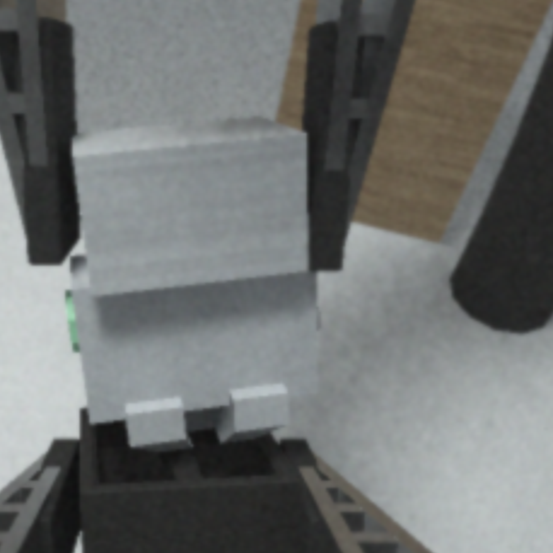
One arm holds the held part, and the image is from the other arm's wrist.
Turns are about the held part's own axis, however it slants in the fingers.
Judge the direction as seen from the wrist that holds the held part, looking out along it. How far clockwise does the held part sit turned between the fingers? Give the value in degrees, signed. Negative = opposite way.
-10
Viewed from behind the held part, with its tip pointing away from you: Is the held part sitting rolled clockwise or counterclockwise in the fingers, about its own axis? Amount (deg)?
counterclockwise, 10 degrees
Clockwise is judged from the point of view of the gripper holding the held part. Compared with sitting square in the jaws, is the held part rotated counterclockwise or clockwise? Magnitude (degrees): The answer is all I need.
counterclockwise, 10 degrees
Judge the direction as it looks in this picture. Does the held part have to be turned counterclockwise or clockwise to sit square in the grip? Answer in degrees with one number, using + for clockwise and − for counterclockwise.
10
